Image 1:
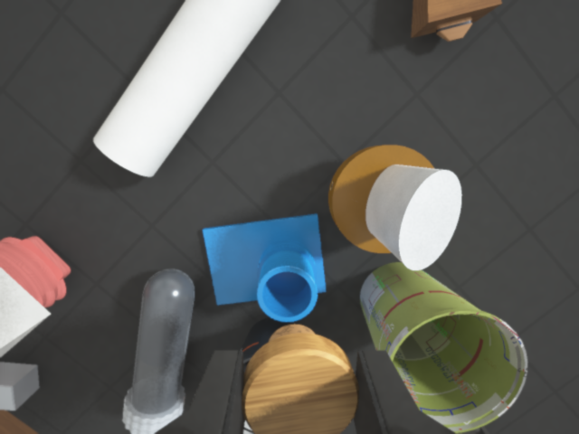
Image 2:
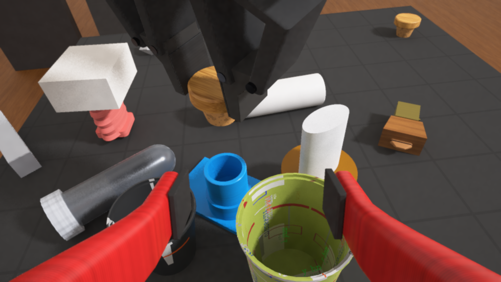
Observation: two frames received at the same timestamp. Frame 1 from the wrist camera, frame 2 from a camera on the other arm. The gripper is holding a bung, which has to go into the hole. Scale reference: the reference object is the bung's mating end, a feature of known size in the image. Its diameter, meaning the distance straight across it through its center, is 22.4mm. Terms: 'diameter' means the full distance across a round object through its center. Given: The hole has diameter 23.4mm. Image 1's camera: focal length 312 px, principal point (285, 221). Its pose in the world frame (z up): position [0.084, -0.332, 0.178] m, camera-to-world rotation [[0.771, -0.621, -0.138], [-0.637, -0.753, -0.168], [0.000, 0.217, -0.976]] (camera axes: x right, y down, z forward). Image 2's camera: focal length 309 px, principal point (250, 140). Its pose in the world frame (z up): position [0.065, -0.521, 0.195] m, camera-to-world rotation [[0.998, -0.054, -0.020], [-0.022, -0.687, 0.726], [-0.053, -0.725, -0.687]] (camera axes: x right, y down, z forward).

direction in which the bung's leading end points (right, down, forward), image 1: [-0.07, -0.23, 0.97]

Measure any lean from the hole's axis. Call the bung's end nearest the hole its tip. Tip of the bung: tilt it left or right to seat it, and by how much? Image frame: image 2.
Right by 2°

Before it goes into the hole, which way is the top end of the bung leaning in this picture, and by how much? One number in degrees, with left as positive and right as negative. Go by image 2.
-2°

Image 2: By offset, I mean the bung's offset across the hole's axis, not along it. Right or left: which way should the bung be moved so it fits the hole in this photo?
left

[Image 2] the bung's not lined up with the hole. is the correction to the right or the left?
to the left
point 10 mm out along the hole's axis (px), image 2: (223, 157)
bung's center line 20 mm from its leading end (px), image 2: (218, 87)
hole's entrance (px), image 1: (287, 294)
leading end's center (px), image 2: (221, 115)
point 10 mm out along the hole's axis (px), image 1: (287, 305)
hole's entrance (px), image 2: (224, 167)
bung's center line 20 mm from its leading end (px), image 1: (300, 393)
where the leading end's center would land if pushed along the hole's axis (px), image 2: (229, 167)

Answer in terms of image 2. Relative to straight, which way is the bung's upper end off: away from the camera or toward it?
Its upper end is off toward the camera.

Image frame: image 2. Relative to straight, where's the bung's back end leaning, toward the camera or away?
It's leaning toward the camera.
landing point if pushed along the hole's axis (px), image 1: (291, 290)
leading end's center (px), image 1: (293, 347)

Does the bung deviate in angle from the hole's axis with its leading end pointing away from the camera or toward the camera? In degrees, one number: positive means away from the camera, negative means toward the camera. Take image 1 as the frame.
-1
